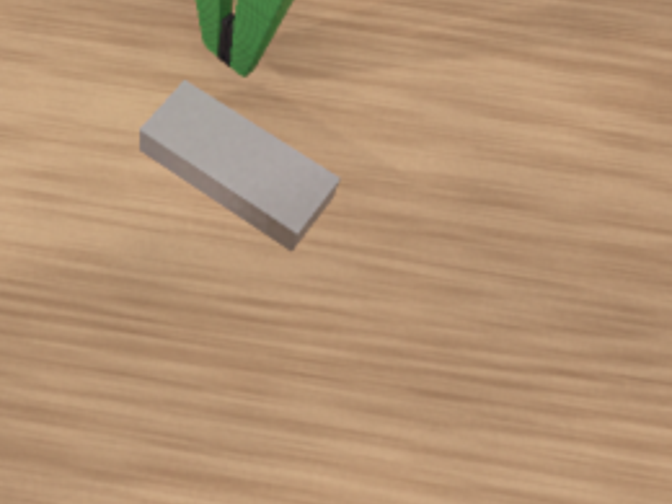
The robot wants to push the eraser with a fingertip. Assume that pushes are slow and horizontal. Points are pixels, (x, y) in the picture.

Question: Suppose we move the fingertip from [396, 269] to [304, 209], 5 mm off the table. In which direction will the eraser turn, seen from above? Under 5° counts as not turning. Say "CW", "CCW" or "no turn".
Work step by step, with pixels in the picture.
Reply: In the picture, it goes mostly left.
The center of mass is at [237, 164].
The push's line passes through the center of mass.
Pushing left, through the center of mass, slides it with almost no turn.
Answer: no turn
